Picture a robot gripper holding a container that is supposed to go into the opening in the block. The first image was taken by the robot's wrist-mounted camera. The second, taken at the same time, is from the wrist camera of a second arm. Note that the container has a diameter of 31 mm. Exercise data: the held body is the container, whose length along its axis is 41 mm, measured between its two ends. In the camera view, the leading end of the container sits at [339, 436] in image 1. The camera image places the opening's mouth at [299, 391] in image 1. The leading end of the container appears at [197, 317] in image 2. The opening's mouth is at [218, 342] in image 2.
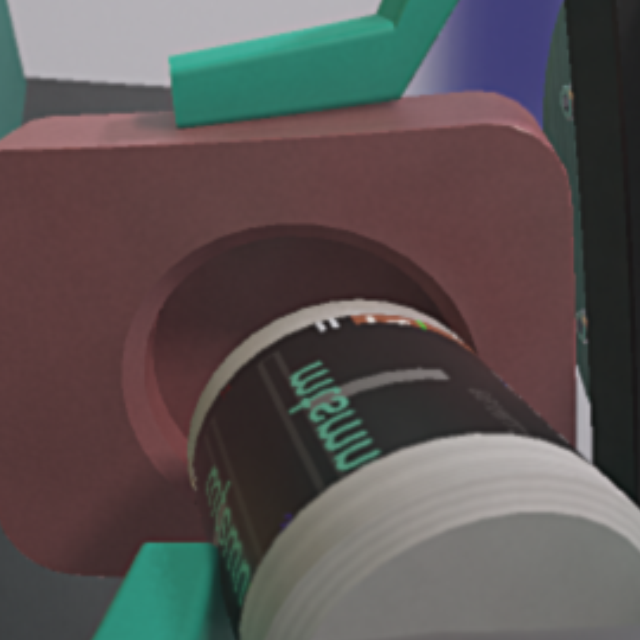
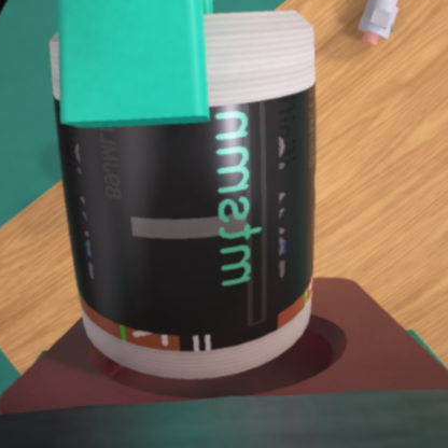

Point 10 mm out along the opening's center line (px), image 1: [291, 436]
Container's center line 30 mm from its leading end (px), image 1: [436, 594]
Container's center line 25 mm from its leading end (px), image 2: [187, 147]
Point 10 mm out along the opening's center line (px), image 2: [215, 280]
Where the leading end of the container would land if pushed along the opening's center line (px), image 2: [198, 353]
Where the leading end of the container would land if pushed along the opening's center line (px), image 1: [342, 411]
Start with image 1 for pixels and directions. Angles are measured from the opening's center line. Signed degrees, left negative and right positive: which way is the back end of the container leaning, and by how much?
+16.2°
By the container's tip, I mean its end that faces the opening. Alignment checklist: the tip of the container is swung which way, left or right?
left
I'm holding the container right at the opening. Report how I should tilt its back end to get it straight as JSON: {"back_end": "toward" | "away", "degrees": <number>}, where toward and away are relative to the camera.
{"back_end": "away", "degrees": 4.7}
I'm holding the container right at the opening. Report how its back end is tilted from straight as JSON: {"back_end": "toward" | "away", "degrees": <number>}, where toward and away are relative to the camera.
{"back_end": "toward", "degrees": 4.7}
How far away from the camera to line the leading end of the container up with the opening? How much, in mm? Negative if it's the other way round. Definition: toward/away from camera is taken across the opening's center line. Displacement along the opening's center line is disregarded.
-2
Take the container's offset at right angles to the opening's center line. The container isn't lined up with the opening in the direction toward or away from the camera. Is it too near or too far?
Too far
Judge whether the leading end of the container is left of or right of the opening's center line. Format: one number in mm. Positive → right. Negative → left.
5
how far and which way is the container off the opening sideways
5 mm right
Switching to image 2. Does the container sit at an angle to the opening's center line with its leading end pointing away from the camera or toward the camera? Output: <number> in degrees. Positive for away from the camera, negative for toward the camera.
16.9
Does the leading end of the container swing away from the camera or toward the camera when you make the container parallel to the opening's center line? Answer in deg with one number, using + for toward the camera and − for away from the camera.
16.9
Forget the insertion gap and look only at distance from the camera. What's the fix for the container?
Move it away from the camera.
